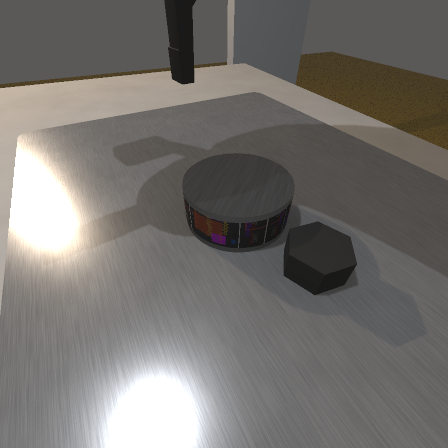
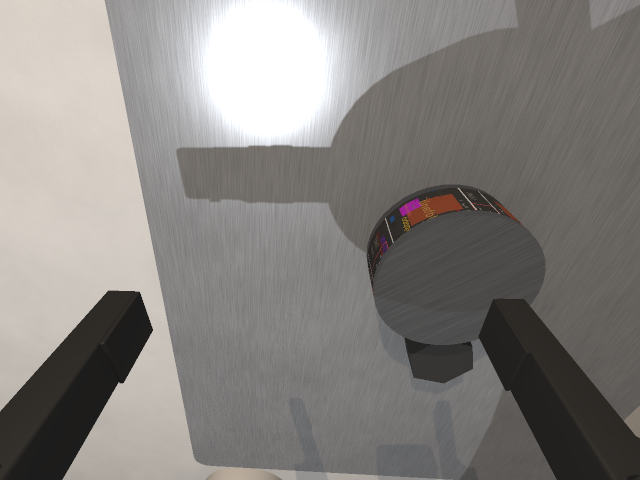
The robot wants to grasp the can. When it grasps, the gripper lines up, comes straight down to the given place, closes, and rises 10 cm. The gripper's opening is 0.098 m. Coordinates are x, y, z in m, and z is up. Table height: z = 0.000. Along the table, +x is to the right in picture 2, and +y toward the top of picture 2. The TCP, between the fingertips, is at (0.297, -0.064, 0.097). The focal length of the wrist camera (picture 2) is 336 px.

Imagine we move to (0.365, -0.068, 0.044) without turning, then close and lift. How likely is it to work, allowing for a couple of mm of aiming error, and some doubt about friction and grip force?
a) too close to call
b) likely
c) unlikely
c
